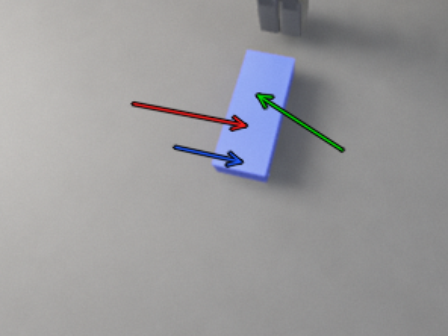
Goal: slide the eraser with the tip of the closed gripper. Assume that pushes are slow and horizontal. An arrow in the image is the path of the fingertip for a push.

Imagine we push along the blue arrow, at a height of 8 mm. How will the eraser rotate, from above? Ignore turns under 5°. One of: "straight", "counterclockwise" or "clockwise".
counterclockwise
